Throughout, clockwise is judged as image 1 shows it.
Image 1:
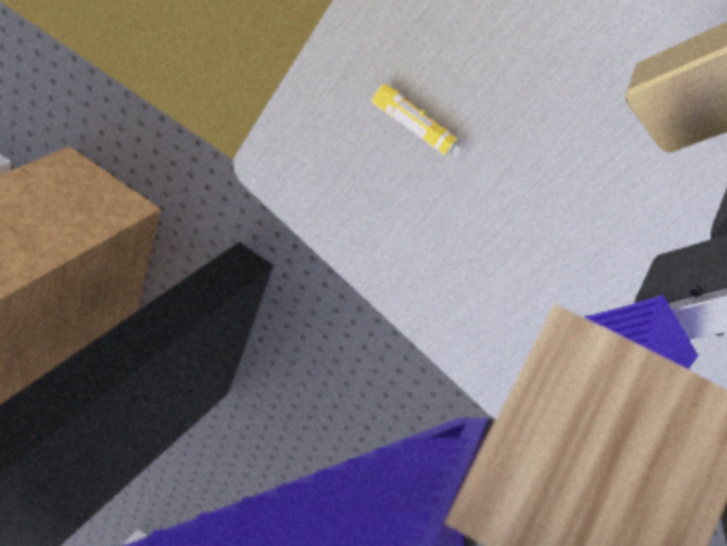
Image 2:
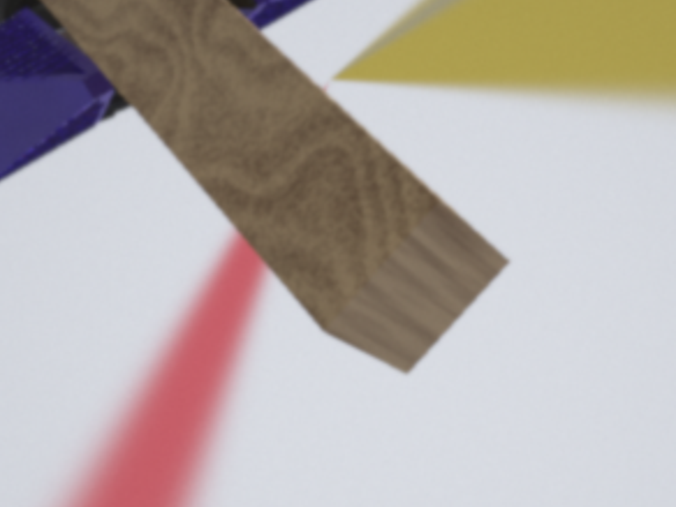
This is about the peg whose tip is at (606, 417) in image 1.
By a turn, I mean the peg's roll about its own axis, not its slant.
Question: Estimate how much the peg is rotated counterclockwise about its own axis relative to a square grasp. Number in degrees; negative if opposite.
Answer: -26
